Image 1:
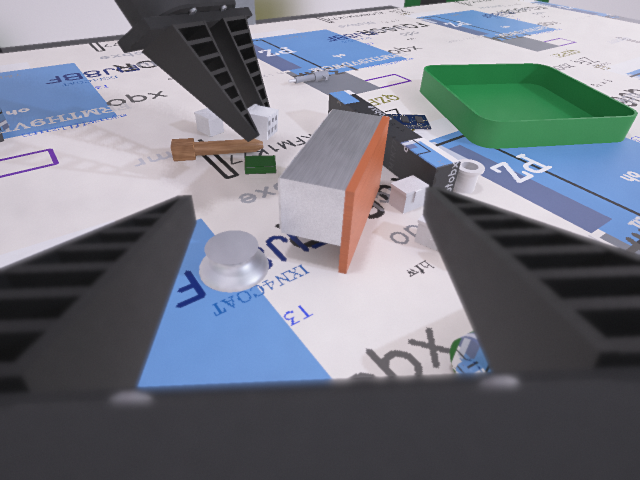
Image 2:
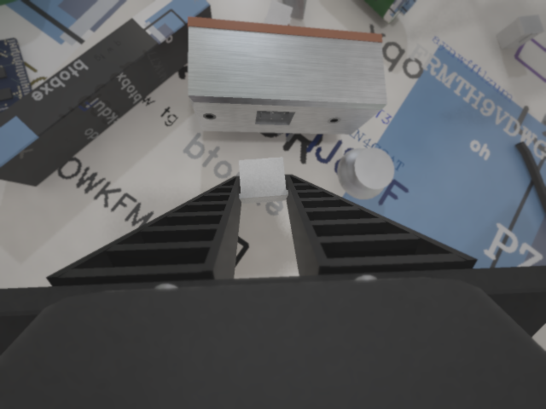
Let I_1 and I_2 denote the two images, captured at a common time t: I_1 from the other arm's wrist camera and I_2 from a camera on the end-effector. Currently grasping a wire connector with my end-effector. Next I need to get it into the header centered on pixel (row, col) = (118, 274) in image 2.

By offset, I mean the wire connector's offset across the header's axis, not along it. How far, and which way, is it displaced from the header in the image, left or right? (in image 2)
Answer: 7.1 mm left

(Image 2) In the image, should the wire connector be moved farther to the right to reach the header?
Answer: Yes

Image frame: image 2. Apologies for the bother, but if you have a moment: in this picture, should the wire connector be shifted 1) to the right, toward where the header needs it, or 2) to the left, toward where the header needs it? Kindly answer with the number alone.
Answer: 1

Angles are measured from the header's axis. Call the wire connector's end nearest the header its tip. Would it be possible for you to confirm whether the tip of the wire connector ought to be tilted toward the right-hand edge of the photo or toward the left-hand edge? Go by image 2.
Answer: It ought to be tilted toward the right-hand edge.

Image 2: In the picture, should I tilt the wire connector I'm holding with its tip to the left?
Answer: No

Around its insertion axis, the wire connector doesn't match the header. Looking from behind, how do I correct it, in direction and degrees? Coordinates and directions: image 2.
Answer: Clockwise by 7°

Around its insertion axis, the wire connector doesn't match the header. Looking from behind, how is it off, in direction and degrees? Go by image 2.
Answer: Counter-clockwise by 7°

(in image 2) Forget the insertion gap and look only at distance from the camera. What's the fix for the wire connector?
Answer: Move it away from the camera.

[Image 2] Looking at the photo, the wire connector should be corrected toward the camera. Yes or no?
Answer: No

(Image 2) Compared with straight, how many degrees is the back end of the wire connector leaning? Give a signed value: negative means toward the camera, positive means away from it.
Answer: -3°

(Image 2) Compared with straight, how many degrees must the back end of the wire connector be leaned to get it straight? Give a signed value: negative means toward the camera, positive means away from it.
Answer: +3°
